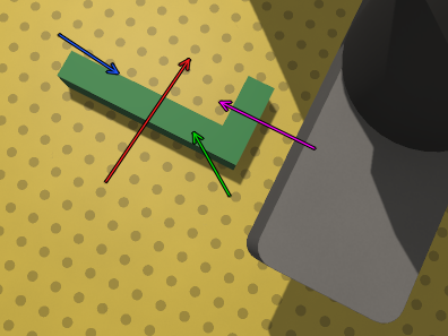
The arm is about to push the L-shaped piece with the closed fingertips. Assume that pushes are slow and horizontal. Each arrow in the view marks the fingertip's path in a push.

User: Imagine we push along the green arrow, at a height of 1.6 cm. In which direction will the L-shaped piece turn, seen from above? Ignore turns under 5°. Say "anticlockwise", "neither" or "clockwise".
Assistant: anticlockwise
